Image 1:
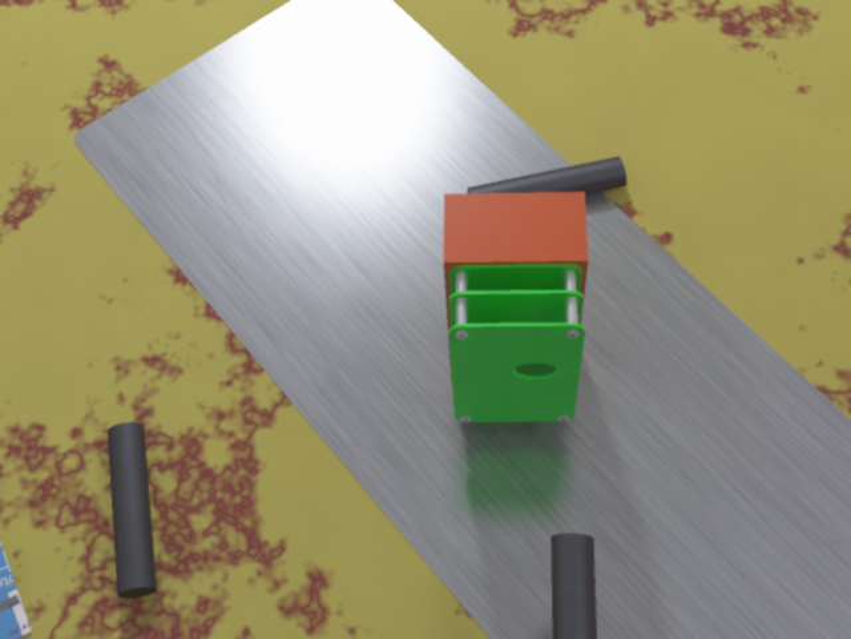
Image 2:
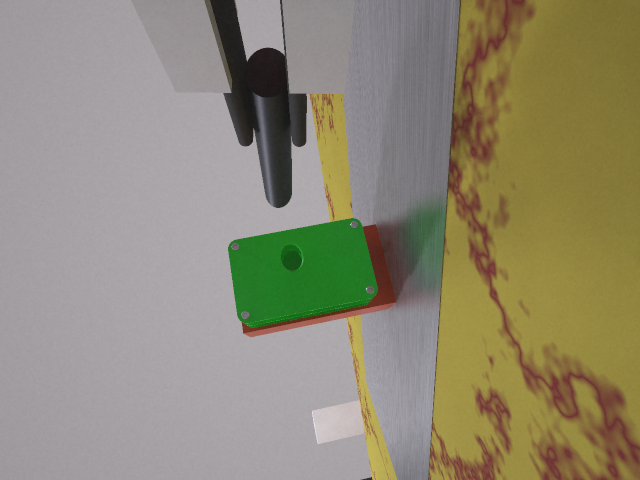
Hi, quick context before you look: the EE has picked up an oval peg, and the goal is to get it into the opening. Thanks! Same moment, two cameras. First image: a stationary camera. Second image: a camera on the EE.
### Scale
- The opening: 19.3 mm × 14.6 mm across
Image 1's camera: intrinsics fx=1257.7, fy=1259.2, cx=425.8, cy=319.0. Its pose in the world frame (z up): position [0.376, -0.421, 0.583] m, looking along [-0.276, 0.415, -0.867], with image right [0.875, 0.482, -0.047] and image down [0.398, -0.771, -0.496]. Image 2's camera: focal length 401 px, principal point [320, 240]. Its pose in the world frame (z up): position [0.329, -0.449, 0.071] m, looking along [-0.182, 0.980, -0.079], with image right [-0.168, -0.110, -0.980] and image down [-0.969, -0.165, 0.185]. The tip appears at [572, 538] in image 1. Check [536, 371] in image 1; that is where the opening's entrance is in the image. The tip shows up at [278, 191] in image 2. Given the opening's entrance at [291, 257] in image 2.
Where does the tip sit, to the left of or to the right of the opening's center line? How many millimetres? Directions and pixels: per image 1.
right, 13.2 mm
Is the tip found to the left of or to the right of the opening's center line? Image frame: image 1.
right
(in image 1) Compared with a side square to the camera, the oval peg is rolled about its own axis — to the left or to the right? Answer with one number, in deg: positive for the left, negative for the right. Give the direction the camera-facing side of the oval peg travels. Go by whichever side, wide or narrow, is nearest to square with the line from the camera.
-15
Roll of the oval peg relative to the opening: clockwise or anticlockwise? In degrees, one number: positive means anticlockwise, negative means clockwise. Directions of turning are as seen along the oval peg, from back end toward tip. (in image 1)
-11
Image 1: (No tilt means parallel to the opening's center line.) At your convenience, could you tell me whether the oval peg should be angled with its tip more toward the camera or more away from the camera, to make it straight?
Away
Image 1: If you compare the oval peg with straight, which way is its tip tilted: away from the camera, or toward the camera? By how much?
Toward the camera, 2 degrees
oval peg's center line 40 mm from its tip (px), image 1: [574, 632]
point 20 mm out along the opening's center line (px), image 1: [537, 411]
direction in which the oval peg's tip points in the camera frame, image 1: [0.03, -0.89, 0.46]
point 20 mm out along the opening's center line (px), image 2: [289, 248]
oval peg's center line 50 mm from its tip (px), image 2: [273, 138]
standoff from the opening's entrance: 79.8 mm
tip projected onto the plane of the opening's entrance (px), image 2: [287, 239]
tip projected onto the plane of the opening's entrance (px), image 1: [565, 370]
